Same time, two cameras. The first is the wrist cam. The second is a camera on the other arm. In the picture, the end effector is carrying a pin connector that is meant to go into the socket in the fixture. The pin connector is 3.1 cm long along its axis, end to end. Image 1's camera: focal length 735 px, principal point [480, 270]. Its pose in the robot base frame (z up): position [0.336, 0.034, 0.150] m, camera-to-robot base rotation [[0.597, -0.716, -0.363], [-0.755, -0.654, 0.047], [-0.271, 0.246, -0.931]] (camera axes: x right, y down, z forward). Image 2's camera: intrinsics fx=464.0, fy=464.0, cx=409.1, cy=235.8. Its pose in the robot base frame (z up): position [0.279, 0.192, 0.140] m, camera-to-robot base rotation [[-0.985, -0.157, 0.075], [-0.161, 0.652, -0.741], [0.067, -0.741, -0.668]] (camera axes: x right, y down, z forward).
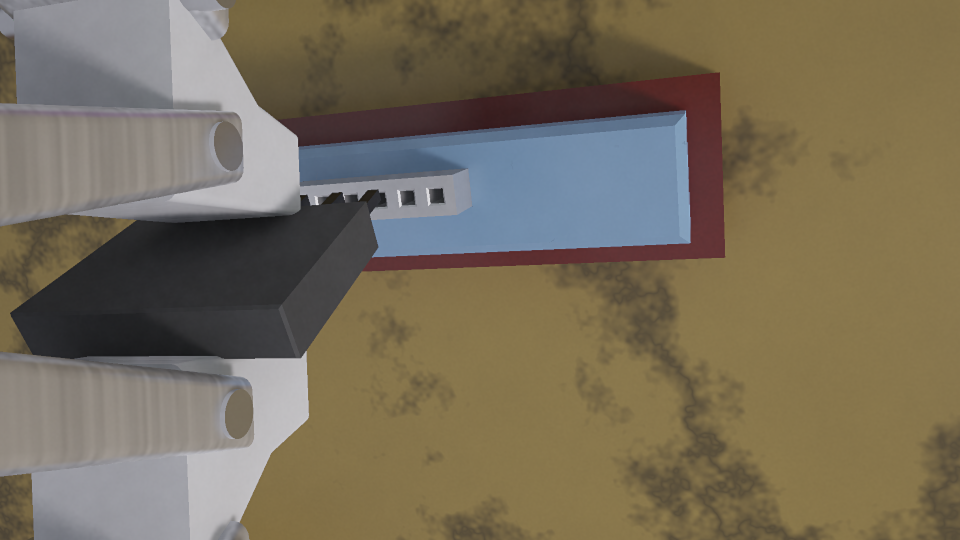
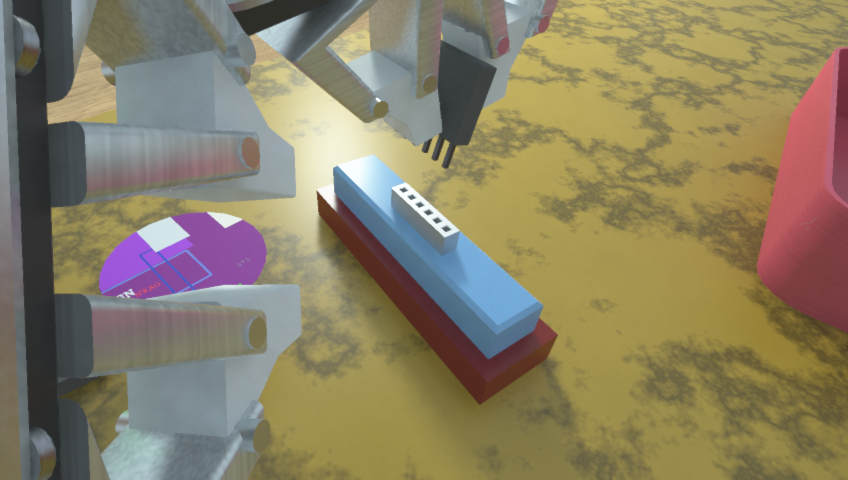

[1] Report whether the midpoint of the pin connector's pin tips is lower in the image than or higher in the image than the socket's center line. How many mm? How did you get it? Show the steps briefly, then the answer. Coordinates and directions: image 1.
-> Leading end at [286, 201], socket at [364, 201]
Gap along the axis ≈ 25.3 mm
Pushed straight in, it lands at [365, 177]
Its miss has a component of 22.3 px up in the image
Scale that way ≈ 6.07 px/mm
Offset = 22.3 / 6.07 = 3.7 mm
Answer: higher, 3.7 mm
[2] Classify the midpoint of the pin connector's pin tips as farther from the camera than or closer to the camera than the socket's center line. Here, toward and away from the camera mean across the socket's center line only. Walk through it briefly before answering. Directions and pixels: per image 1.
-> Image 1: leading end at [286, 201], socket at [364, 201]
Image 2: leading end at [419, 148], socket at [424, 208]
Let g be the gap along the axis, d the offset away from image 1's camera, and s the offset downward in image 1
s ≈ -3.7 mm
In image 1 it looks 9.6 mm out along the axis: 0.44 g + 0.9 d + 0.03 s = 9.6
In image 2 it looks 18.6 mm out along the axis: 0.78 g - 0.36 d + 0.5 s = 18.6
Solving: g = 25.5 mm, d = -1.7 mm
Answer: closer
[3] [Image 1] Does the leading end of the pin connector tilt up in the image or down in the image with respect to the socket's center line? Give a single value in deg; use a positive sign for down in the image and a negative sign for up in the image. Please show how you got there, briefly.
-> Leading end at [286, 201]
30 mm back along its center line: [155, 329]
If it were straight, that would be at [125, 251]
The difference has a component of 83.9 px down in the image
At about 10.32 px/mm, that's 83.9 / 10.32 = 8.1 mm
Its tail end leans asin(8.1 / 30) = 16° that way, so its leading end points up in the image
Answer: -16
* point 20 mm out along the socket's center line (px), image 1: [305, 223]
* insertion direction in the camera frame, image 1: [0.27, -0.25, 0.93]
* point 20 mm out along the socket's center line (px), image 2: [429, 160]
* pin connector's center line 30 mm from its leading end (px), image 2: [450, 51]
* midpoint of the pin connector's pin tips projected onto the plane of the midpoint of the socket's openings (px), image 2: [413, 210]
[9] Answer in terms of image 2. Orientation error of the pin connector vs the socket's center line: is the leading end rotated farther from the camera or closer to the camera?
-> closer
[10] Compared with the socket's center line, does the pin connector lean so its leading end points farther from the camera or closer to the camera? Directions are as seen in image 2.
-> closer
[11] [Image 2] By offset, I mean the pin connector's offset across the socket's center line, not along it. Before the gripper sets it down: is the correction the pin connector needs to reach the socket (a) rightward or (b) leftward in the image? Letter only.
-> a
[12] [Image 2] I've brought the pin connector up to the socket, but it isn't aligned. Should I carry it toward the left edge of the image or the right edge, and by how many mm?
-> The right edge, 3.5 mm
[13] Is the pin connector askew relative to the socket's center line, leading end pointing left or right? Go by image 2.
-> left
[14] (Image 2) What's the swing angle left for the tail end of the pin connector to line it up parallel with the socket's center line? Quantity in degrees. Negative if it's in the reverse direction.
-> 12
